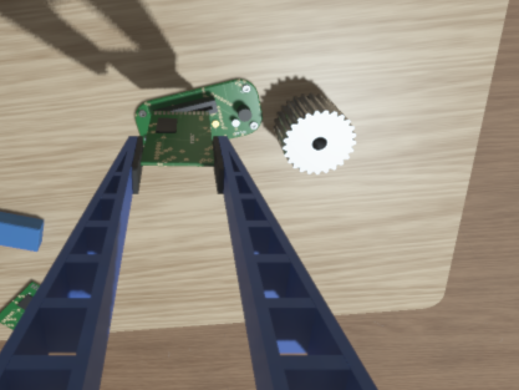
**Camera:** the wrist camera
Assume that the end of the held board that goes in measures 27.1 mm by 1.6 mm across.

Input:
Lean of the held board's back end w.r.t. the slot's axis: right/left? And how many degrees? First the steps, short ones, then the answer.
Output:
Tip at (180, 112)
30 mm back along its center line: (178, 142)
If it were straight, that would be at (180, 142)
The difference has a component of 1.6 px left
At about 2.47 px/mm, that's 1.6 / 2.47 = 0.6 mm
Its back end leans asin(0.6 / 30) = 1° that way, so its tip points right
=> left, 1 degree
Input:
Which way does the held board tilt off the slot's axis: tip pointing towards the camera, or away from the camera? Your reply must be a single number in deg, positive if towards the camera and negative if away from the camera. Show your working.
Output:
Tip at (180, 112)
30 mm back along its center line: (178, 142)
If it were straight, that would be at (180, 142)
The difference has a component of 0.4 px away from the camera
At about 2.18 px/mm, that's 0.4 / 2.18 = 0.2 mm
Its back end leans asin(0.2 / 30) = 0° that way
=> 0
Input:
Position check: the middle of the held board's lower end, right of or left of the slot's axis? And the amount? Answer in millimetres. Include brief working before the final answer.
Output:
Tip at (180, 112), slot at (185, 113)
Gap along the axis ≈ 7.3 mm
Pushed straight in, it lands at (180, 106)
Its miss has a component of 4.6 px left
Scale that way ≈ 2.03 px/mm
Offset = 4.6 / 2.03 = 2.3 mm
=> left, 2.3 mm
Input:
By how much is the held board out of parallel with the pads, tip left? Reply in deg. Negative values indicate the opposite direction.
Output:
-2
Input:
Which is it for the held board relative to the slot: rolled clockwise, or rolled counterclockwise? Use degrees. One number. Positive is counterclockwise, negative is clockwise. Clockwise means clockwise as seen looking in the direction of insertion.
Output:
-15
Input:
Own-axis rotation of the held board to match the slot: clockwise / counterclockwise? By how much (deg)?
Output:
counterclockwise, 15 degrees
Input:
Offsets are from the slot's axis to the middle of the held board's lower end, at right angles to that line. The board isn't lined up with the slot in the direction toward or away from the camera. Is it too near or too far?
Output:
Too near
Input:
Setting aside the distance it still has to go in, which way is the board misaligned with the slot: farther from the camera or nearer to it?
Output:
Nearer
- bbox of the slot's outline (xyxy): [157, 105, 213, 122]
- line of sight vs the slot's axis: 24 degrees
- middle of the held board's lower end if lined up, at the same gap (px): (185, 120)
